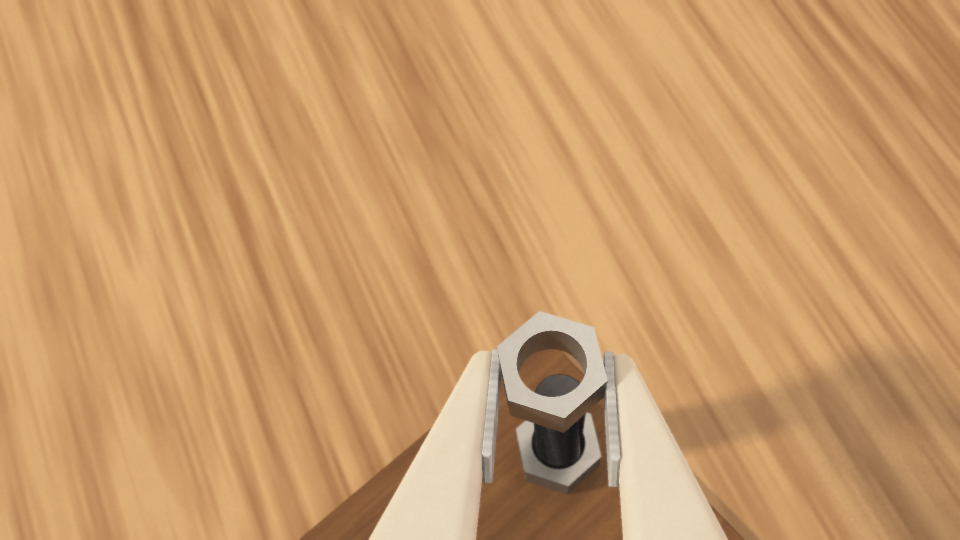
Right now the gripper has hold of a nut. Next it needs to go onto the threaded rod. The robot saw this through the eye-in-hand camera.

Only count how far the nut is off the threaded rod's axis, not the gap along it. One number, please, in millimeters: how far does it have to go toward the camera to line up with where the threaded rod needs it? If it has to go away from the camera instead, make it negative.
-1.0 mm
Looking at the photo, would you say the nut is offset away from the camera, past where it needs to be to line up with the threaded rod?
No
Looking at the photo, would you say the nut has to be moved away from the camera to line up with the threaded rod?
Yes
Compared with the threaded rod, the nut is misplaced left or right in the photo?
Left
